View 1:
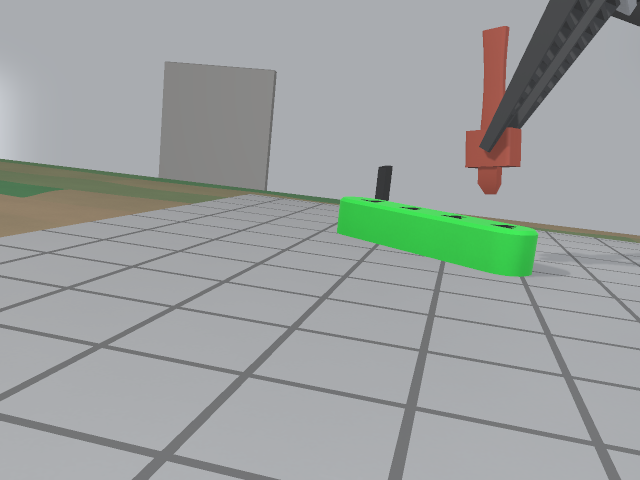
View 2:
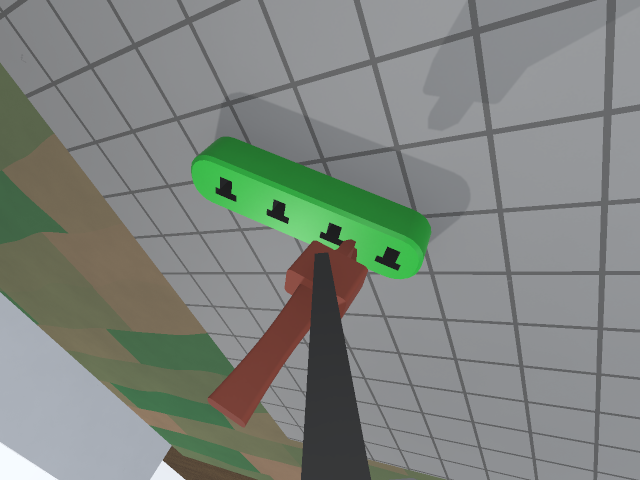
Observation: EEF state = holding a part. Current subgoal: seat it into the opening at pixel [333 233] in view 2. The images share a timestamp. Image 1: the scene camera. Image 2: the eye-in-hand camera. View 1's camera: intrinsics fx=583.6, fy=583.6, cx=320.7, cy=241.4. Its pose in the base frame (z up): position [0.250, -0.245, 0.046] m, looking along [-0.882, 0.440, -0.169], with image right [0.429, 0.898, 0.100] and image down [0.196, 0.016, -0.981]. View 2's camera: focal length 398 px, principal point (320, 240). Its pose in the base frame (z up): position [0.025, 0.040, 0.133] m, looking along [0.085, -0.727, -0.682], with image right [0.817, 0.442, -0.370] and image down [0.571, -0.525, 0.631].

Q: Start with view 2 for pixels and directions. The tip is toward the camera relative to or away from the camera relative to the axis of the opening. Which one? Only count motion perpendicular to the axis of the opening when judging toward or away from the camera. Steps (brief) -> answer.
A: View 2: tip at (352, 244), opening at (333, 233)
View 1: tip at (491, 194), opening at (456, 216)
Let g be the gap along the axis, d the offset away from view 2's camera, and s the offset to the right in view 2
s ≈ 8.6 mm
In view 2 it looks -0.1 mm out along the axis: 0.71 g + 0.7 d - 0.03 s = -0.1
In view 1 it looks 11.9 mm out along the axis: 0.99 g - 0.08 d - 0.07 s = 11.9
Solving: g = 11.7 mm, d = -11.6 mm
Answer: Toward
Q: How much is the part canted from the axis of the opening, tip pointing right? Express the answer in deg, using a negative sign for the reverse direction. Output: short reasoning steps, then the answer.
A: Tip at (352, 244)
50 mm back along its center line: (275, 346)
If it were straight, that would be at (296, 357)
The difference has a component of 23.6 px left
At about 3.52 px/mm, that's 23.6 / 3.52 = 6.7 mm
Its back end leans asin(6.7 / 50) = 8° that way, so its tip points right
Answer: 8
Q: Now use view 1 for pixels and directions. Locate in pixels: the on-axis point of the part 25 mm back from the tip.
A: (493, 137)
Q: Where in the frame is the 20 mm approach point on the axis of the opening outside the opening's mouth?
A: (462, 172)
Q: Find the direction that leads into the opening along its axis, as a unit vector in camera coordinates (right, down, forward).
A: [-0.10, 0.98, 0.17]
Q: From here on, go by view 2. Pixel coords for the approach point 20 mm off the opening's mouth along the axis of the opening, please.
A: (314, 266)
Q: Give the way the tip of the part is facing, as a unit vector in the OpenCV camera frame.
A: [0.49, -0.58, 0.65]
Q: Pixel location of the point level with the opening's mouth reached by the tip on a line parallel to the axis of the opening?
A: (361, 225)
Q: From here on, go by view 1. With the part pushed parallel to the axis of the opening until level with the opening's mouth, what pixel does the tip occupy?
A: (487, 219)
